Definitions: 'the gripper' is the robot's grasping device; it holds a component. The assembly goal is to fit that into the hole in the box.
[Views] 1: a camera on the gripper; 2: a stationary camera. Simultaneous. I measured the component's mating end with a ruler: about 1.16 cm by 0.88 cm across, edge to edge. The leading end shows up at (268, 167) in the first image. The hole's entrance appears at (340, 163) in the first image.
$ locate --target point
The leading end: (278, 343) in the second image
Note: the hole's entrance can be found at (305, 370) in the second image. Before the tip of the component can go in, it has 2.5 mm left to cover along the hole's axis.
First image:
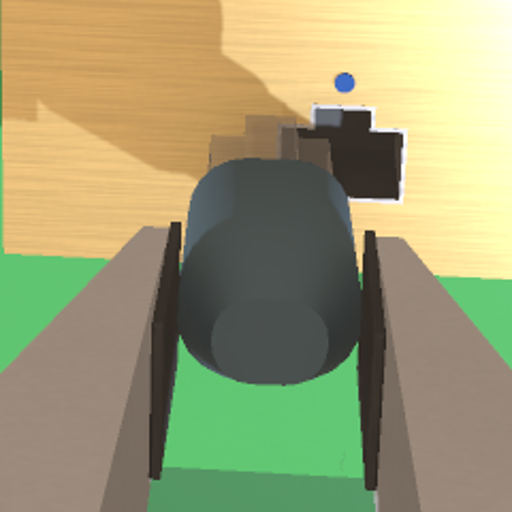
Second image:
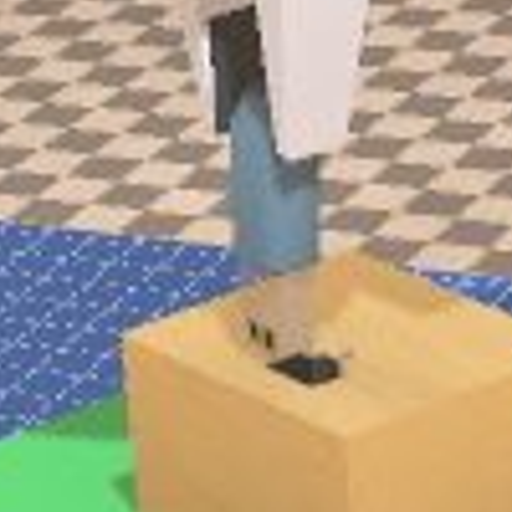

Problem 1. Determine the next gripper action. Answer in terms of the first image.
Swing the component's back end 3 deg away from the camera, pivoting on its leading end. Shift the component 7 mm right. Then slide it straight in.
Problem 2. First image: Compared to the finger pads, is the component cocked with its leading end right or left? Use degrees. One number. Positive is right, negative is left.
-1
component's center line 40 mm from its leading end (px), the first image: (269, 324)
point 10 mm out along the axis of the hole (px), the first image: (340, 199)
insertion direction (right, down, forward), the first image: [0.08, -0.31, 0.95]
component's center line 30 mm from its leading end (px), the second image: (274, 169)
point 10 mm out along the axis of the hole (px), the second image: (301, 313)
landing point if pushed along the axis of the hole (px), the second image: (279, 357)
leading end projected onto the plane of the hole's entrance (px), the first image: (269, 159)
